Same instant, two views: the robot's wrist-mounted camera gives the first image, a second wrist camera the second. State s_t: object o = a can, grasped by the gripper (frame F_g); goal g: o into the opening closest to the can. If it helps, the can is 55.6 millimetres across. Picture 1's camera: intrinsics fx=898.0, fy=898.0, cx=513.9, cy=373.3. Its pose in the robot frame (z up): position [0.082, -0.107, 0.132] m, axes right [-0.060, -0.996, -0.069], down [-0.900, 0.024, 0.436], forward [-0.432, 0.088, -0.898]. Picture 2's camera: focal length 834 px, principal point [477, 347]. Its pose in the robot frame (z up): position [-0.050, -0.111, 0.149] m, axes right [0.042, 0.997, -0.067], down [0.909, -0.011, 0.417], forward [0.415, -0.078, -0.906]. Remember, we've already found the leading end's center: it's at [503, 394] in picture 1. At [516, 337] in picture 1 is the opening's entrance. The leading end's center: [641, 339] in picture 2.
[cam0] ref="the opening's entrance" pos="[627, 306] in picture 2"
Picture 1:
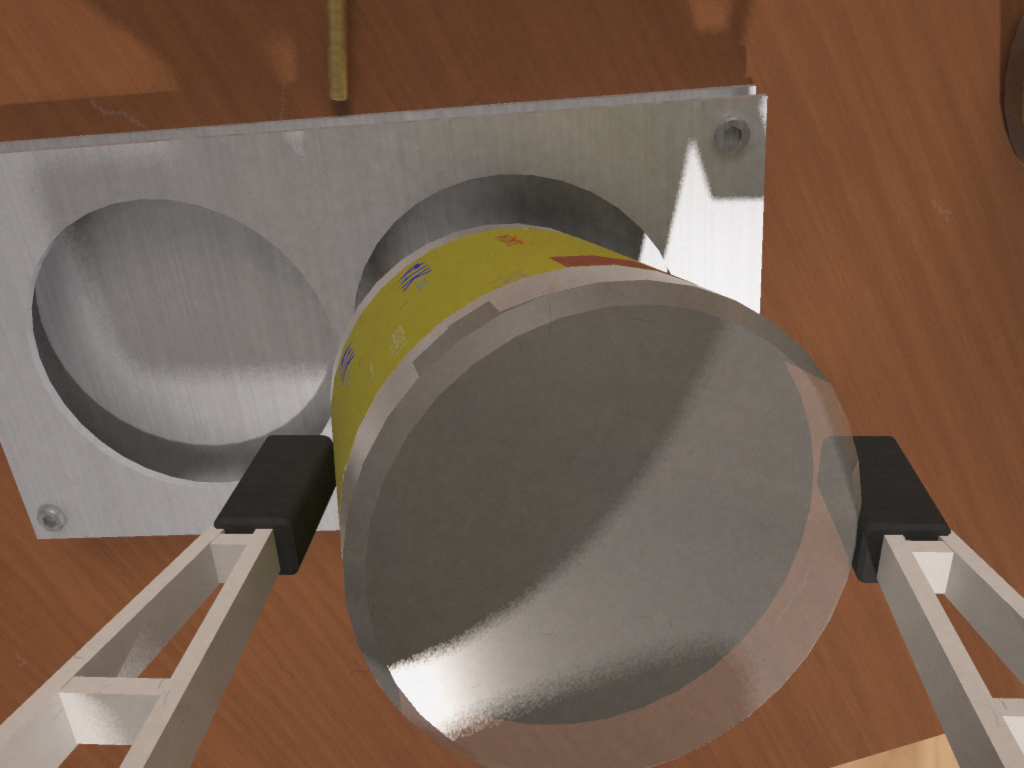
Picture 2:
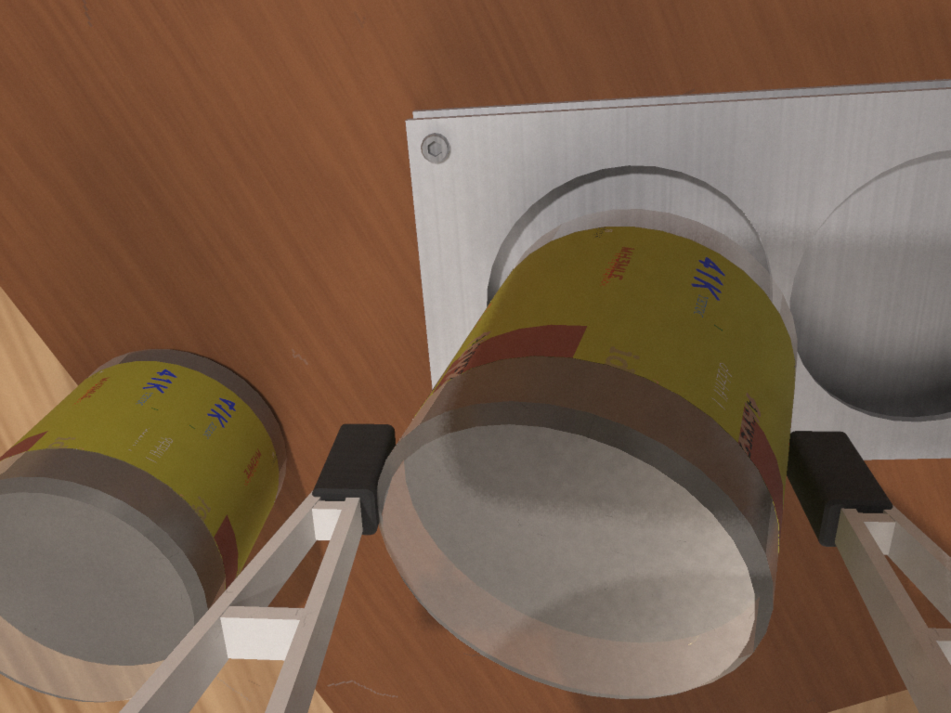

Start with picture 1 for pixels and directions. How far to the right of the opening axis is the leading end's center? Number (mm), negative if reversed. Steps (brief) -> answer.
Leading end at [503, 394], opening at [516, 337]
Gap along the axis ≈ 20.0 mm
Pushed straight in, it lands at [512, 344]
Its miss has a component of 2.3 px to the left
Scale that way ≈ 5.48 px/mm
Offset = 2.3 / 5.48 = 0.4 mm
=> -0.4
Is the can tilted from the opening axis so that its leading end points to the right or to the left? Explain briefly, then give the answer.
Leading end at [503, 394]
50 mm back along its center line: [596, 519]
If it were straight, that would be at [468, 596]
The difference has a component of 111.7 px to the right
At about 8.96 px/mm, that's 111.7 / 8.96 = 12.5 mm
Its back end leans asin(12.5 / 50) = 14° that way, so its leading end points to the left
=> Left
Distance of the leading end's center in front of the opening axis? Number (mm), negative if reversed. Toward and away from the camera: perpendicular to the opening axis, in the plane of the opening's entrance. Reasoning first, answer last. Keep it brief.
Picture 1: leading end at [503, 394], opening at [516, 337]
Picture 2: leading end at [641, 339], opening at [627, 306]
Let g be the gap along the axis, d the offset away from picture 1's camera, and s the offset to the right in picture 1
s ≈ -0.4 mm
In picture 1 it looks 9.4 mm out along the axis: 0.41 g + 0.91 d = 9.4
In picture 2 it looks 6.7 mm out along the axis: 0.39 g - 0.82 d - 0.42 s = 6.7
Solving: g = 19.8 mm, d = 1.4 mm
=> -1.4
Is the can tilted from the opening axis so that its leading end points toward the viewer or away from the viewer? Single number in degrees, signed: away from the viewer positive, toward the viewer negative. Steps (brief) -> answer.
Leading end at [503, 394]
50 mm back along its center line: [596, 519]
If it were straight, that would be at [468, 596]
The difference has a component of 81.3 px toward the viewer
At about 7.26 px/mm, that's 81.3 / 7.26 = 11.2 mm
Its back end leans asin(11.2 / 50) = 13° that way, so its leading end points away from the viewer
=> 13
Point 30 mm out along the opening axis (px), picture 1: [502, 416]
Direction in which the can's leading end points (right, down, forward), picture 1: [-0.22, -0.25, 0.94]
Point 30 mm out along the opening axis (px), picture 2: [643, 368]
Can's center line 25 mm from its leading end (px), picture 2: [612, 420]
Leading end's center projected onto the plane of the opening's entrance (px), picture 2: [631, 300]
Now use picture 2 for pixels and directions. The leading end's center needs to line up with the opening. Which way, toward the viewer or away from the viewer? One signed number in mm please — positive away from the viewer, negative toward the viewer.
1.1
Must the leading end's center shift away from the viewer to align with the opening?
Yes
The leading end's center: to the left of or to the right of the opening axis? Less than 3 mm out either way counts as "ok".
ok
